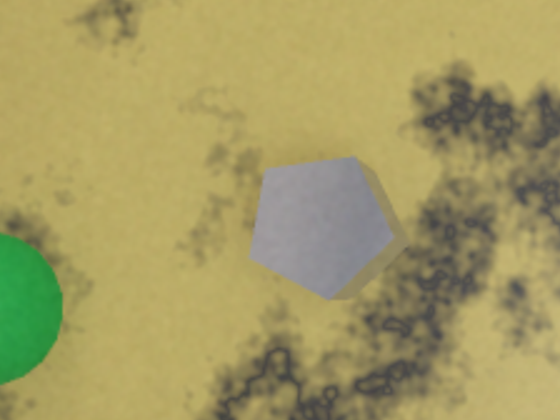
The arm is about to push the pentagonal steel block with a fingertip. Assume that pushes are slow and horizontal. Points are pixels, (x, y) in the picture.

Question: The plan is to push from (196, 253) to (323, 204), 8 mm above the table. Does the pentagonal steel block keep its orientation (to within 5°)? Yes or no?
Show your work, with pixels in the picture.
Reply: In the picture, it goes mostly right.
The center of mass is at (331, 228). Projected to the push's height, it's at (339, 230).
The push's line passes above the center of mass.
Pushing right, above the center of mass, turns it clockwise.
Answer: No
